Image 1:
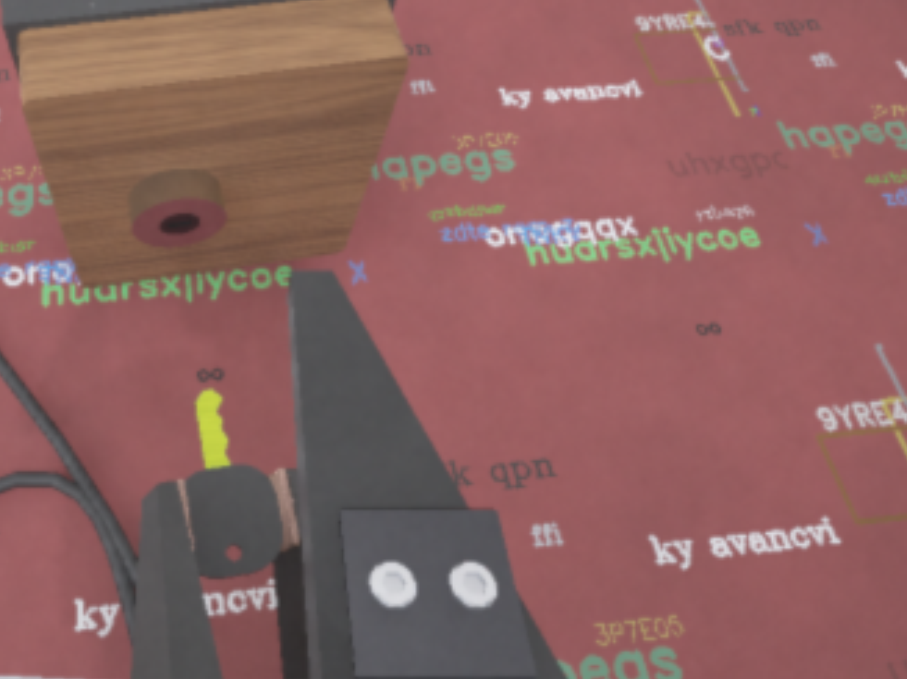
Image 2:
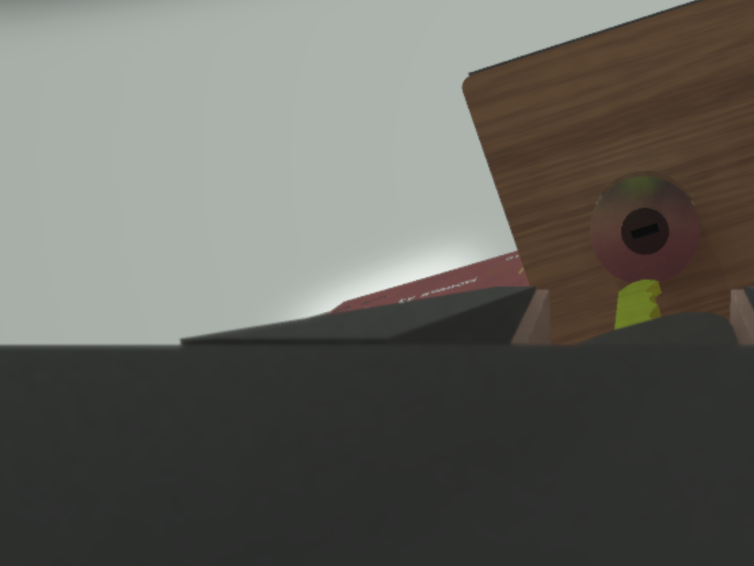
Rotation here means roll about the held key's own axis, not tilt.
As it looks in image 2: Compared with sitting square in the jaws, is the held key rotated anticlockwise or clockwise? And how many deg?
Anticlockwise, 16°
